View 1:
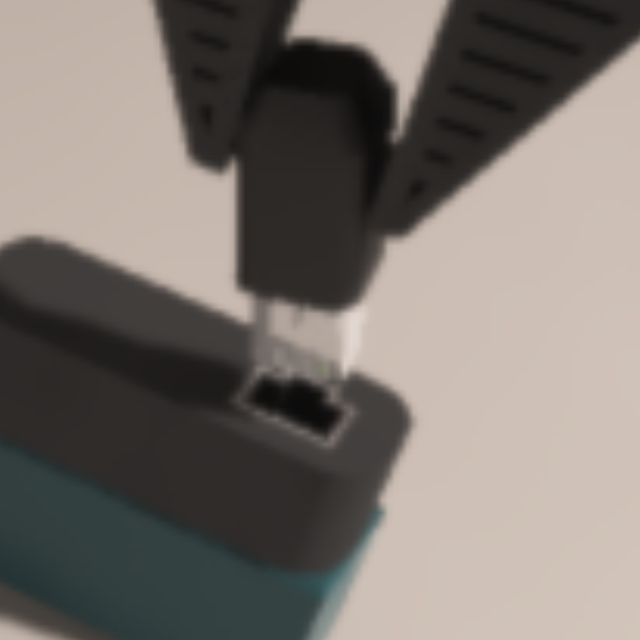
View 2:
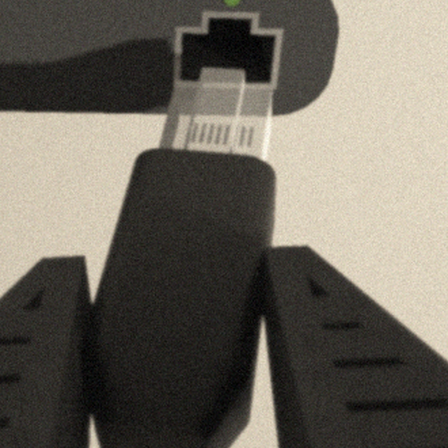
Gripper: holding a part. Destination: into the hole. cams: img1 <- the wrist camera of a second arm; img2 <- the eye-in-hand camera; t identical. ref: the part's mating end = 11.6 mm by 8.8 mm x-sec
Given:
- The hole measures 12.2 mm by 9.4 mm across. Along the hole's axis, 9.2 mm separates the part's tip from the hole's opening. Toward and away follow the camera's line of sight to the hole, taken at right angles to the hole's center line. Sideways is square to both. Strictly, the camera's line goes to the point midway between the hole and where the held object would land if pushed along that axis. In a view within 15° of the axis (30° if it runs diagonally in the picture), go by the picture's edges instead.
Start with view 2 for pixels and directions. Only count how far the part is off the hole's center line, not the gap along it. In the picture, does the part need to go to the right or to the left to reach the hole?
It needs to go to the right.

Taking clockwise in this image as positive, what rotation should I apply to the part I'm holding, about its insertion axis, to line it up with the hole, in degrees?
+4°

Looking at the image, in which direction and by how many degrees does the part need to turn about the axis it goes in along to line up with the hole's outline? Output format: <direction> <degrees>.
clockwise 4

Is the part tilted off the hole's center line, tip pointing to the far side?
No

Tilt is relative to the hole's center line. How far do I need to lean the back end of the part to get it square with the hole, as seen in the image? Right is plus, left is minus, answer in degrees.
13°

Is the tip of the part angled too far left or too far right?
Too far right

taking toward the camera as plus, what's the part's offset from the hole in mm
-1 mm

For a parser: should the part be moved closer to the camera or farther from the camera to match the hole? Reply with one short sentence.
It should be moved closer to the camera.
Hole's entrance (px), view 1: (294, 406)
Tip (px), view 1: (305, 355)
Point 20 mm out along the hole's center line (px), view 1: (342, 285)
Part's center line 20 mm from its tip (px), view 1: (311, 237)
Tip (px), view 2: (224, 102)
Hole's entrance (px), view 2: (227, 58)
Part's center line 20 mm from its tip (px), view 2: (199, 225)
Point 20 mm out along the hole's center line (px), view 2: (239, 142)
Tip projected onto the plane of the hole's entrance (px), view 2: (219, 66)
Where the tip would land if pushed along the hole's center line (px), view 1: (284, 408)

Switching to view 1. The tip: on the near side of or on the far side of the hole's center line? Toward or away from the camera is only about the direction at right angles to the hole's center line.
Near side

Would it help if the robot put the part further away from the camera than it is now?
Yes
